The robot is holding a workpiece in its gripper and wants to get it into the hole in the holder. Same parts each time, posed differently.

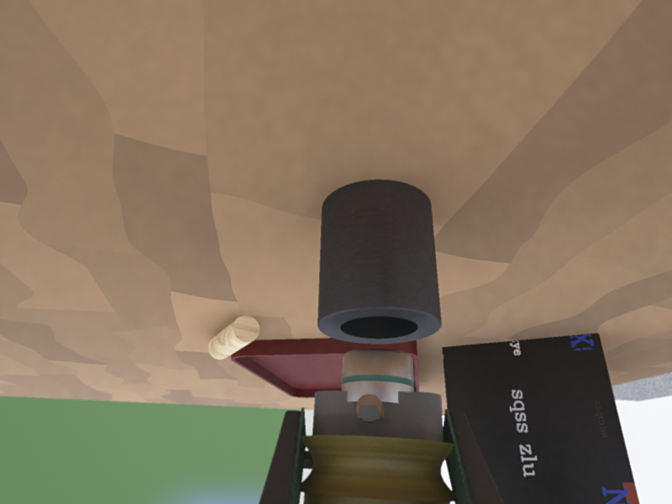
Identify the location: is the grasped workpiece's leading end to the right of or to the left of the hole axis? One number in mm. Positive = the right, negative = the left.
-0.5
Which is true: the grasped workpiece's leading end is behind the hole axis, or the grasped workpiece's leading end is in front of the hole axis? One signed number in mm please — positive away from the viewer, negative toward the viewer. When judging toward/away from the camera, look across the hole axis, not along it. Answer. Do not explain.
+6.0
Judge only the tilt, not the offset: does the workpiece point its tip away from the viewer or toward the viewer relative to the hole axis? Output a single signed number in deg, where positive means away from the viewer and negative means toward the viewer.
0
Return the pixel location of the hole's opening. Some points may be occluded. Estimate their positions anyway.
(378, 328)

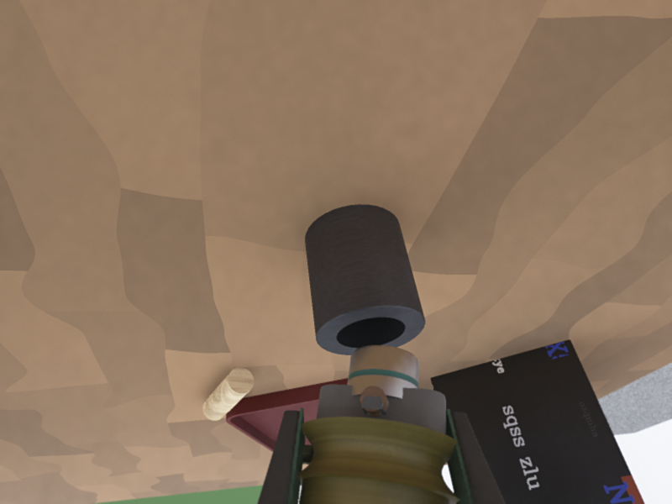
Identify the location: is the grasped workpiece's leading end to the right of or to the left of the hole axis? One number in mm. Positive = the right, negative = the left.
+2.8
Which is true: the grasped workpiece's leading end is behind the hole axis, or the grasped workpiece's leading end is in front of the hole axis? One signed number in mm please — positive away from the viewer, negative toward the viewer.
-4.7
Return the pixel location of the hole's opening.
(370, 333)

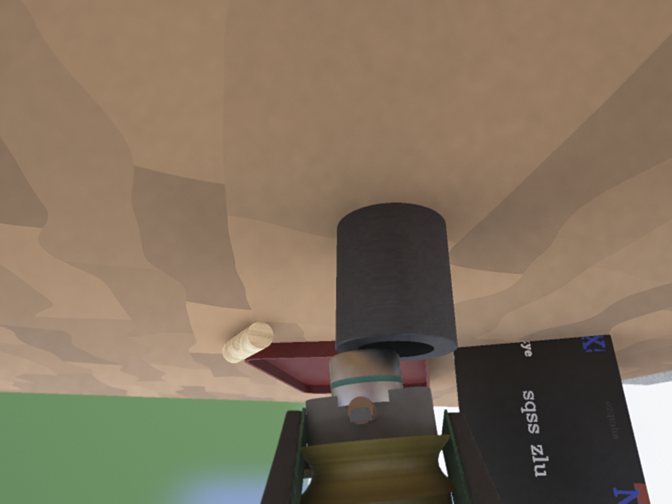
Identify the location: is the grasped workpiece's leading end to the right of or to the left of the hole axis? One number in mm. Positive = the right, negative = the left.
-9.5
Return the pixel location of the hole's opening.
(395, 349)

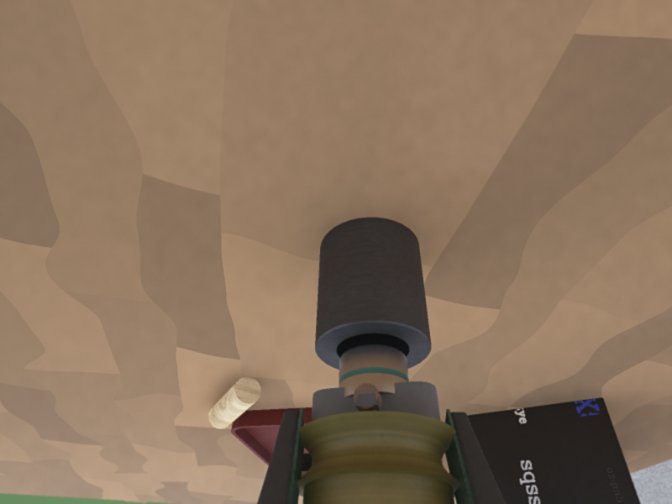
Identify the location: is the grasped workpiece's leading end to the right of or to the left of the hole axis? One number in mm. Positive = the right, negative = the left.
0.0
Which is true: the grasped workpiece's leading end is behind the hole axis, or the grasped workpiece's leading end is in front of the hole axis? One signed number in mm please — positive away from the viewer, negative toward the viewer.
0.0
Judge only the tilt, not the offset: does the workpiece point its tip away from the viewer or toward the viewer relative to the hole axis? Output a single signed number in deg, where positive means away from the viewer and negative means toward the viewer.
0
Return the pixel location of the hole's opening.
(372, 351)

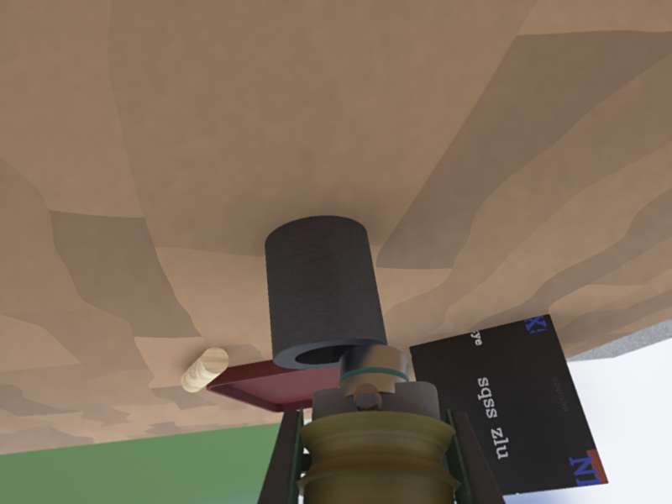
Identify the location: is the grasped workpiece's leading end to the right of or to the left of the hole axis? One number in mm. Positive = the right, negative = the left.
+12.7
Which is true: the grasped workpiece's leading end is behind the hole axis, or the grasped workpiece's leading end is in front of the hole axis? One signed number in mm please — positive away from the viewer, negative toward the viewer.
-1.0
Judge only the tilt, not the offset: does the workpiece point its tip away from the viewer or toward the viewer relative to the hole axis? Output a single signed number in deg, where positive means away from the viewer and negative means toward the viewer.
+13
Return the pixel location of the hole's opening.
(331, 355)

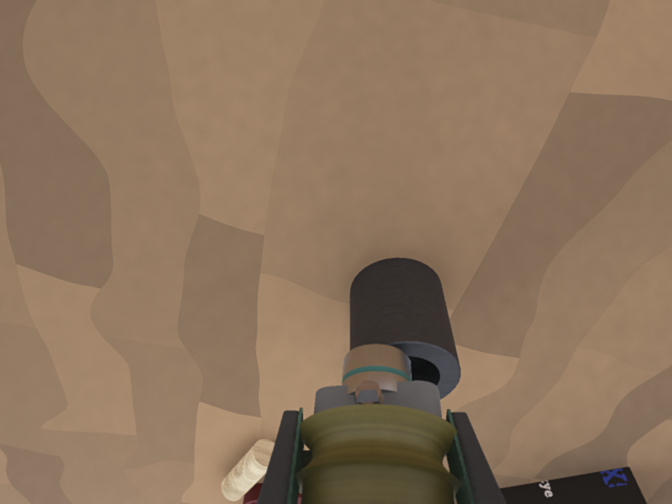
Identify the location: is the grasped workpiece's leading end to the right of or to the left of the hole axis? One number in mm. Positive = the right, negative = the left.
-8.5
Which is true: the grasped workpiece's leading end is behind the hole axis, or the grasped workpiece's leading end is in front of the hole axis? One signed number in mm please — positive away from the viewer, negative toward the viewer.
-12.1
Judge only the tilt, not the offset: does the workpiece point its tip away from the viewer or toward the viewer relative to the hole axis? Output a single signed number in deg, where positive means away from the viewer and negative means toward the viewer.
-8
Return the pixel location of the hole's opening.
(405, 378)

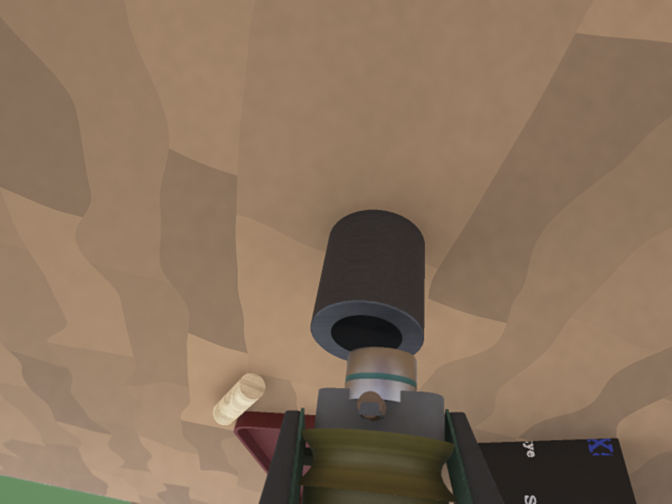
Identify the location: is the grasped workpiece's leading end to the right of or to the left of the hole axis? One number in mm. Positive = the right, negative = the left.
+5.4
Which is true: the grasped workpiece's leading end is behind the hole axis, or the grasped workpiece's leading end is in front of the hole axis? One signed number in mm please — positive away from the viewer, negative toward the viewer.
-2.1
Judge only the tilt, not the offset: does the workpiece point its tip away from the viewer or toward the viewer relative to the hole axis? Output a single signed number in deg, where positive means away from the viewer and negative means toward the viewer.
-15
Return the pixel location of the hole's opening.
(366, 336)

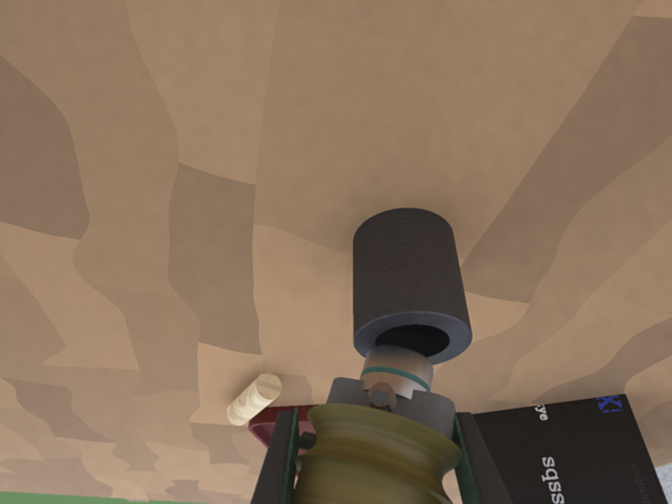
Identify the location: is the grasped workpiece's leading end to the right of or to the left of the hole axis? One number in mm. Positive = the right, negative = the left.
-4.1
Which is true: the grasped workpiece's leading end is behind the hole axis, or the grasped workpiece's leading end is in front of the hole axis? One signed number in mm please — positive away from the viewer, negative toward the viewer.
+2.6
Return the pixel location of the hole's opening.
(412, 343)
